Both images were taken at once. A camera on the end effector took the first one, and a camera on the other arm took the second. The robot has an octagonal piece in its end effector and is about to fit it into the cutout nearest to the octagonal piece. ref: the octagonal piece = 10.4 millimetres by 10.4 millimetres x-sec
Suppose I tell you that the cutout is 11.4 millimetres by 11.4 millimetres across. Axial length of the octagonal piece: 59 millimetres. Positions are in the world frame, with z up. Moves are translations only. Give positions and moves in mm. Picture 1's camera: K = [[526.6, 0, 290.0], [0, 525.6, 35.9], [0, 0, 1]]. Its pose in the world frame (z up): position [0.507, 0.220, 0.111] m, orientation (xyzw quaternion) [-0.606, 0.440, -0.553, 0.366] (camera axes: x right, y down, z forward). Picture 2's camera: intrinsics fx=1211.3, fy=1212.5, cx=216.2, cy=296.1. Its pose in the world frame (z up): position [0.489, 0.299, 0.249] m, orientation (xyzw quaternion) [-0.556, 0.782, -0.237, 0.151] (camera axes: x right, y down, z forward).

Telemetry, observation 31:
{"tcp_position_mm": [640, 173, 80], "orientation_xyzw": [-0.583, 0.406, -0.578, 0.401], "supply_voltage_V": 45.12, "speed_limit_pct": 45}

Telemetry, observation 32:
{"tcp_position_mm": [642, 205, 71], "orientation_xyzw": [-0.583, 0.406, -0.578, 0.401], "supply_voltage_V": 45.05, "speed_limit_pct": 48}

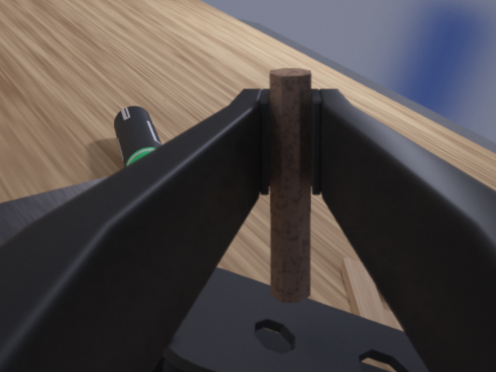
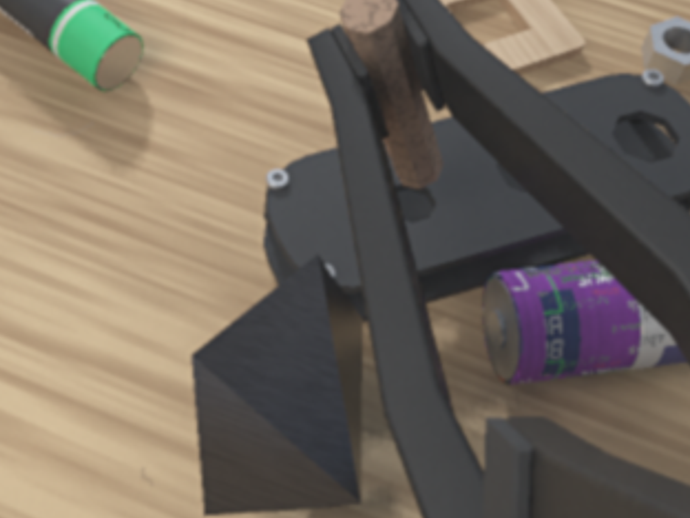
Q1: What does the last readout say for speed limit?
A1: 48%
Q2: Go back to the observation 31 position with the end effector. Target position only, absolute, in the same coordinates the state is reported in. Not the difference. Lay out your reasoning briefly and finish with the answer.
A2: Now at [642, 205, 71]
Move by [-2, -32, 9]
x: 642 - 2 = 640
y: 205 - 32 = 173
z: 71 + 9 = 80
So: [640, 173, 80]
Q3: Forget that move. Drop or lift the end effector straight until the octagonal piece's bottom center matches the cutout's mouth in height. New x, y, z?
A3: [642, 205, 57]
